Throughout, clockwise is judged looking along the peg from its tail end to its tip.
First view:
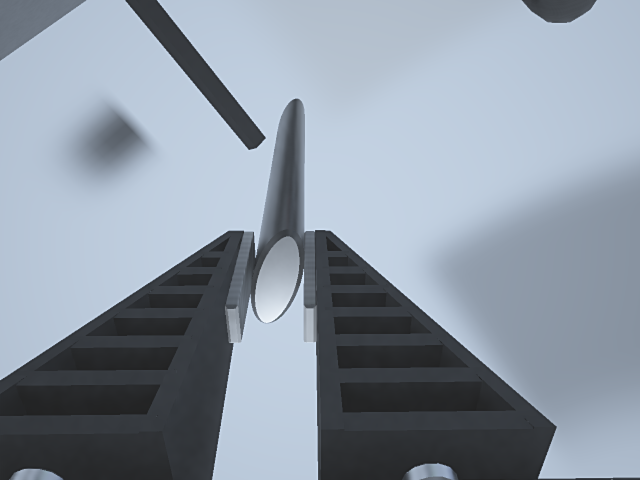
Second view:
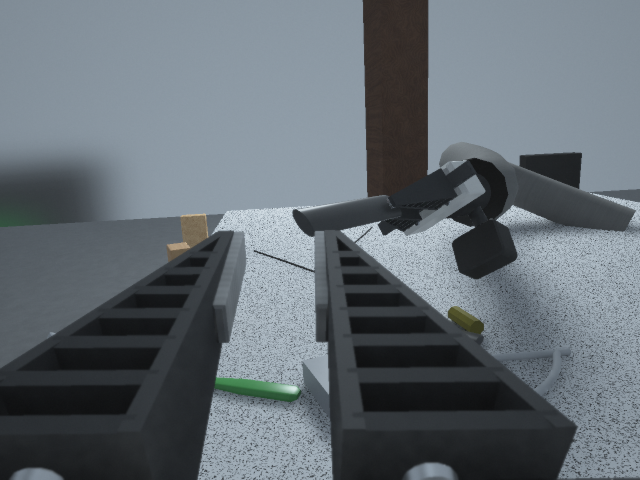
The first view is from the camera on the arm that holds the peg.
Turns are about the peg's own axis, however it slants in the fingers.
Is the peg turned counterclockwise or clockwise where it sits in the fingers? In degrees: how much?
15.1 degrees clockwise
